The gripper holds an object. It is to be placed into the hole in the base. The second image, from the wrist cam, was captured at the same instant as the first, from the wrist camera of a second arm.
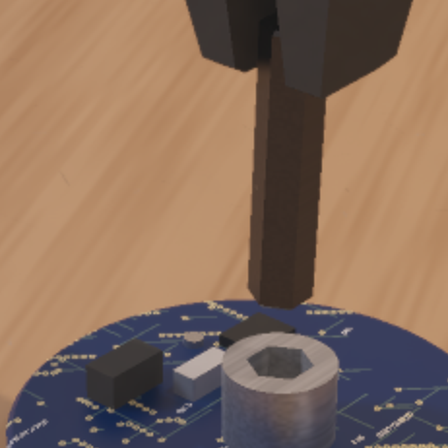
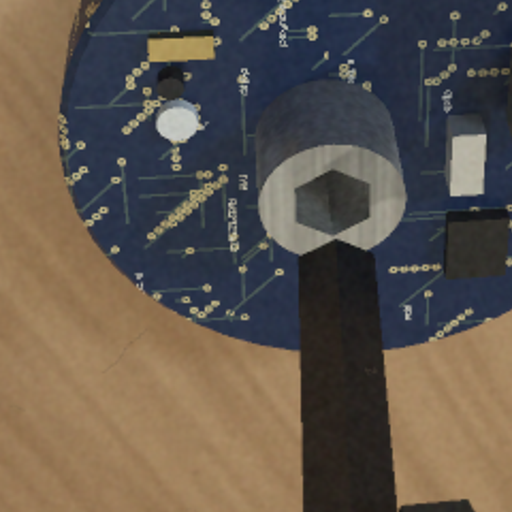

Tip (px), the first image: [280, 295]
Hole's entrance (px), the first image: [280, 362]
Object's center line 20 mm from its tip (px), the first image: [287, 168]
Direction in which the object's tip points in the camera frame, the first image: [-0.05, 0.80, 0.60]
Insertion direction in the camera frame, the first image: [-0.03, 0.82, 0.57]
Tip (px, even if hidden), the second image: [336, 268]
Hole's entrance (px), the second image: [332, 203]
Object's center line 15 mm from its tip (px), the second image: [342, 376]
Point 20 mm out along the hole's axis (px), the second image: [349, 334]
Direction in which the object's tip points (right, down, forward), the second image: [-0.05, -0.47, 0.88]
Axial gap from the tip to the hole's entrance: 12 mm
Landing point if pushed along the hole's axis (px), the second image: [327, 195]
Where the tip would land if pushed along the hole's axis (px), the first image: [278, 366]
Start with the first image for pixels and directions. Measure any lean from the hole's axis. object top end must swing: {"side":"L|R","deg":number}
{"side":"L","deg":2}
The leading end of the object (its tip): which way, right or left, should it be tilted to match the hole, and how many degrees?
Right, 2°
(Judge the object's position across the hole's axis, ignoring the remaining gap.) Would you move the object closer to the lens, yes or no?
No
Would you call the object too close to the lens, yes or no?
Yes
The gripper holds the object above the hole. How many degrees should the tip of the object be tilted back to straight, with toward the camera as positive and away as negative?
+2°
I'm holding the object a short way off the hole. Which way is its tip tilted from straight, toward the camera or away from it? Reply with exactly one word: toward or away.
away
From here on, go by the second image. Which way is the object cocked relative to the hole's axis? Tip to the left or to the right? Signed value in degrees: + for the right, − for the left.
3
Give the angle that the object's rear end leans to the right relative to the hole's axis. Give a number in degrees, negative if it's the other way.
-3
